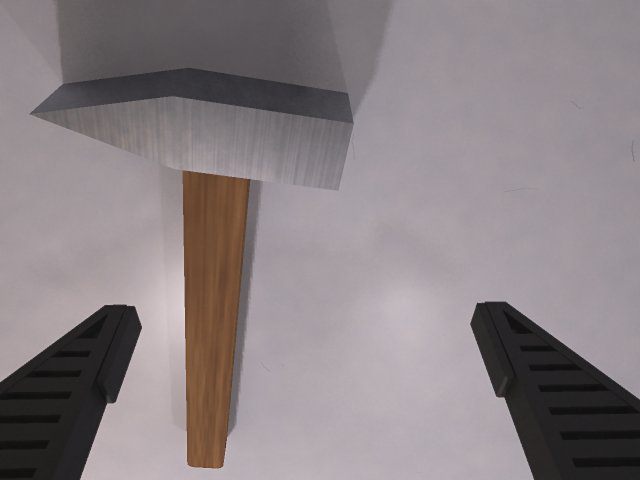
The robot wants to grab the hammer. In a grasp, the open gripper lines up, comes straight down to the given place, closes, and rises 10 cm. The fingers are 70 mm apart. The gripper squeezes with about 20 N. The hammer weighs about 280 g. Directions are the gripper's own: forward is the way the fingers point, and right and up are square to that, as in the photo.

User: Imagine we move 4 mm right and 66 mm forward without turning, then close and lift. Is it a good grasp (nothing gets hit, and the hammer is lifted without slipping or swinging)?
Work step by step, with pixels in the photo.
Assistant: Open fingertips: (209, 159) and (427, 159)
Their height above the table: 7 mm
Way in: a finger hits the hammer at (205, 182).
Answer: No.
